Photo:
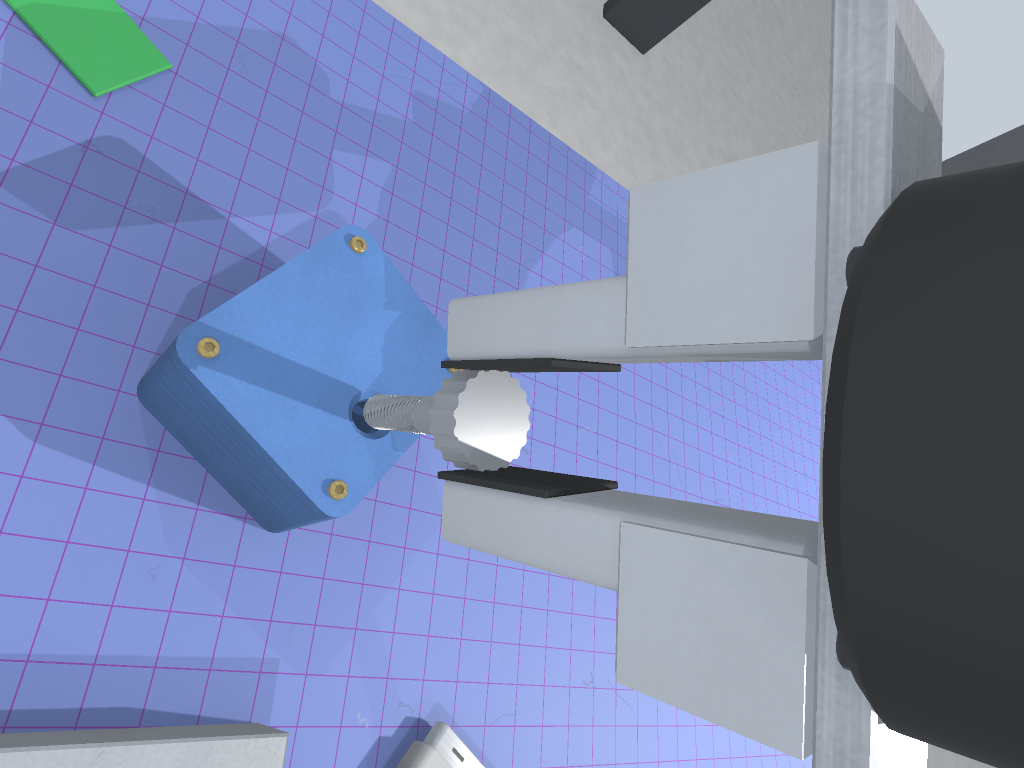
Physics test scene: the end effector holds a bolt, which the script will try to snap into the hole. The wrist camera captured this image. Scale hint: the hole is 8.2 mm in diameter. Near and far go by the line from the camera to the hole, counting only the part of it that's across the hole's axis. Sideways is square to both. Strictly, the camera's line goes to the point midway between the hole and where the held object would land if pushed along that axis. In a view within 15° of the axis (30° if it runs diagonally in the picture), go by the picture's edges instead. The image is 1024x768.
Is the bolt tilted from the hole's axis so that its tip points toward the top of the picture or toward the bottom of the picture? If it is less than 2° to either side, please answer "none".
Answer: up
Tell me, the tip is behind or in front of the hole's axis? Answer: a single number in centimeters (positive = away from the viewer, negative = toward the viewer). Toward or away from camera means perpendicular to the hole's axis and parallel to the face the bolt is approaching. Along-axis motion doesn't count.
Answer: 0.01
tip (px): (377, 411)
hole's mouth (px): (371, 414)
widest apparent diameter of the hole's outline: 36 px
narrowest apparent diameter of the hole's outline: 31 px
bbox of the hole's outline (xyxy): [355, 397, 387, 431]
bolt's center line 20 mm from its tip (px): (431, 415)
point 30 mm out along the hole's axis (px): (446, 378)
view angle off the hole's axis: 31.9°
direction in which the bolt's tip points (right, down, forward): [-0.70, -0.02, 0.71]
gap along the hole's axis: 0.26 cm
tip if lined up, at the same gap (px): (377, 411)
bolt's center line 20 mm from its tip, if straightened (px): (426, 388)
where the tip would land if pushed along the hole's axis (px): (372, 414)
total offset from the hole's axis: 0.01 cm
